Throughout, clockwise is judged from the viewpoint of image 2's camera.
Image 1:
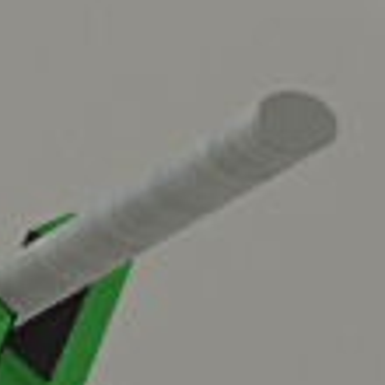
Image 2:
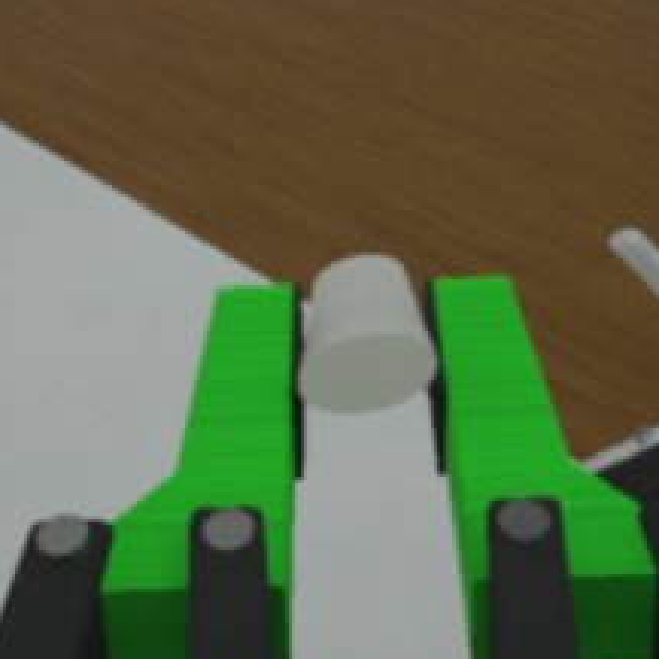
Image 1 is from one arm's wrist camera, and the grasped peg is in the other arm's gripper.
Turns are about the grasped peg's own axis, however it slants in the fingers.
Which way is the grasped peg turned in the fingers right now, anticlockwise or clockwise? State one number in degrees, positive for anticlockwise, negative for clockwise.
10
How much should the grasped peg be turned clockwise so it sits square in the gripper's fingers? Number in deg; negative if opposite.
10
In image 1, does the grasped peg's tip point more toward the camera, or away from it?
toward
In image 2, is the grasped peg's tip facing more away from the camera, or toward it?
away
